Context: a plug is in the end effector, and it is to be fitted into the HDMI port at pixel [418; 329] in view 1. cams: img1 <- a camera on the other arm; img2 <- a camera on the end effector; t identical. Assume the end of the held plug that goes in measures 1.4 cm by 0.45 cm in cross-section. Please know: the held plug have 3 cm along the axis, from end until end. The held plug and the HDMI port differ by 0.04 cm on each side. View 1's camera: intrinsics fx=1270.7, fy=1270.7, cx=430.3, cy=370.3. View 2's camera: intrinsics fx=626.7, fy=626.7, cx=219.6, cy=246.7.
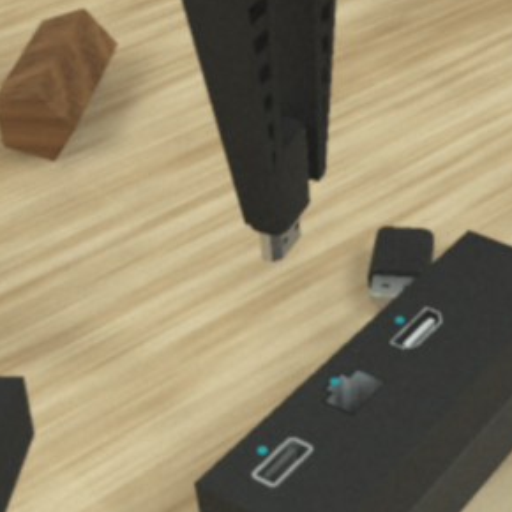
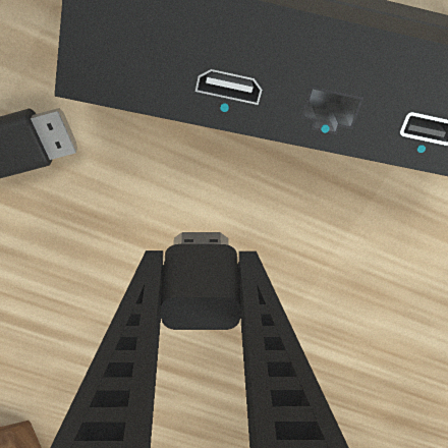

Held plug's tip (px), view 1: (283, 246)
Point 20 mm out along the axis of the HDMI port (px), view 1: (418, 259)
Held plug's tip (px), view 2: (201, 238)
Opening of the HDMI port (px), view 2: (229, 86)
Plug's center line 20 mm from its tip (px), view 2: (200, 285)
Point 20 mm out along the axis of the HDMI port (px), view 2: (233, 118)
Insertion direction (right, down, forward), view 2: [-0.02, -0.56, 0.83]
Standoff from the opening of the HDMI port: 9 mm
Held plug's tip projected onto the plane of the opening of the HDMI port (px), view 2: (201, 220)
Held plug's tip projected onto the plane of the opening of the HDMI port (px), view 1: (286, 277)
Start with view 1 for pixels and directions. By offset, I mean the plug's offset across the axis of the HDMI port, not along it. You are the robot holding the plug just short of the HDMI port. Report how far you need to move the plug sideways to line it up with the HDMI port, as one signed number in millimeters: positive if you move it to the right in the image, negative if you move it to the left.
+31 mm
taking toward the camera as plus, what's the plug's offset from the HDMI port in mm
-22 mm
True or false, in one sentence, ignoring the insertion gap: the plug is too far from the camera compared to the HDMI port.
True, it is too far from the camera.
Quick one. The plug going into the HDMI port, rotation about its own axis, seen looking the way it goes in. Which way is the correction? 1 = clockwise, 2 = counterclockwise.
1
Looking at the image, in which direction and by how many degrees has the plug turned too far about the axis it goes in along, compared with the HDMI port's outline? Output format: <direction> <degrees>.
counterclockwise 12
